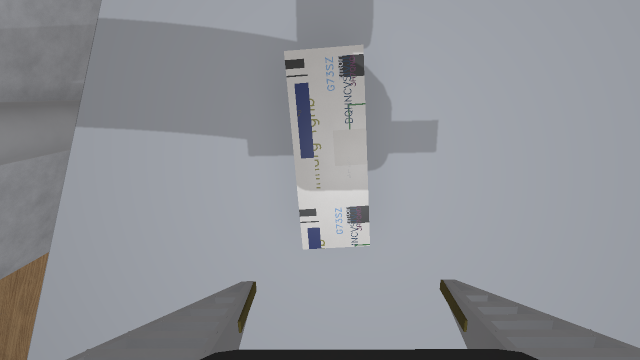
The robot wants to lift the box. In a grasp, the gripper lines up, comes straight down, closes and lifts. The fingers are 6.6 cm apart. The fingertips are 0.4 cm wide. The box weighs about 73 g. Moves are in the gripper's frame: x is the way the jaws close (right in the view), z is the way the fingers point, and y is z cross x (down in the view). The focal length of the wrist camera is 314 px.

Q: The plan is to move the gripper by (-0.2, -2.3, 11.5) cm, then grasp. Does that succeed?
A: No.
